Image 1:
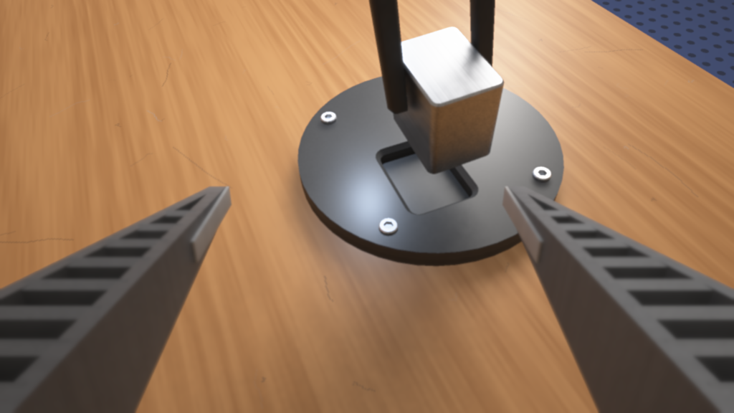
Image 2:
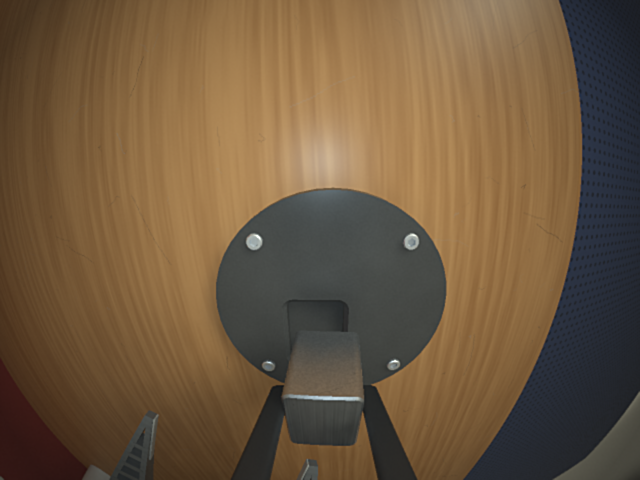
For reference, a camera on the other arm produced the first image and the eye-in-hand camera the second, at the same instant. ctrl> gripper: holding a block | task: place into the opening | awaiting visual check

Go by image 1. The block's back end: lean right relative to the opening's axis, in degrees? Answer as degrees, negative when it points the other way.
-0.6

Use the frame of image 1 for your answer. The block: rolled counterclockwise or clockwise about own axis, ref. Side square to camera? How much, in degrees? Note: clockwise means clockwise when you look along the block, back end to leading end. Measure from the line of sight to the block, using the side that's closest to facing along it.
Counterclockwise, 30.1°

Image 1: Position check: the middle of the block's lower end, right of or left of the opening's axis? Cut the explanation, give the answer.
Right

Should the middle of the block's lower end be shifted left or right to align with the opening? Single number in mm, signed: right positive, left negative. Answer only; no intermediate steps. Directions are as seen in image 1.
-4

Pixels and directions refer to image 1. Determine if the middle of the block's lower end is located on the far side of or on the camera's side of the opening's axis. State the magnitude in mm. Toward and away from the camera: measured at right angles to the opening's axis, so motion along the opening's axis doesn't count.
Far side, 2 mm

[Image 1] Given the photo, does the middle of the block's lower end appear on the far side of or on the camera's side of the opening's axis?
Far side

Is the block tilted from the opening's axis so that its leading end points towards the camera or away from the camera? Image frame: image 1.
Away

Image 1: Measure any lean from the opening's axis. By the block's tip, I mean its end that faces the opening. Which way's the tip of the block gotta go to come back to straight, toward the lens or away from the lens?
Toward
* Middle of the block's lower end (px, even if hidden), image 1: [439, 134]
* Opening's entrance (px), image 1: [425, 171]
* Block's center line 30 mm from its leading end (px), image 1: [445, 68]
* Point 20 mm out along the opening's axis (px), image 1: [427, 133]
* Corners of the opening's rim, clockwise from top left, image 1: [377, 153], [434, 136], [476, 192], [414, 213]
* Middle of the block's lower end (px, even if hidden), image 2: [326, 360]
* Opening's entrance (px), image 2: [315, 335]
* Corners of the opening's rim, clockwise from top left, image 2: [285, 303], [344, 303], [342, 361], [290, 361]
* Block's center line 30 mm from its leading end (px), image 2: [323, 420]
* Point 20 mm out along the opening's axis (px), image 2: [314, 363]
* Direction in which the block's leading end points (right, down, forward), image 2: [0.05, -0.33, 0.94]
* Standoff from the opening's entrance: 18 mm
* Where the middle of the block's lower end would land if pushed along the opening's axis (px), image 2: [326, 335]
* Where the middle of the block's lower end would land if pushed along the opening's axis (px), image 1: [436, 168]

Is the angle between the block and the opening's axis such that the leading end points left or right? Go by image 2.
Right

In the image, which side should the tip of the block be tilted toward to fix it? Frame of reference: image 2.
Left

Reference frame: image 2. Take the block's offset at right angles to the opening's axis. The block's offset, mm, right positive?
5 mm
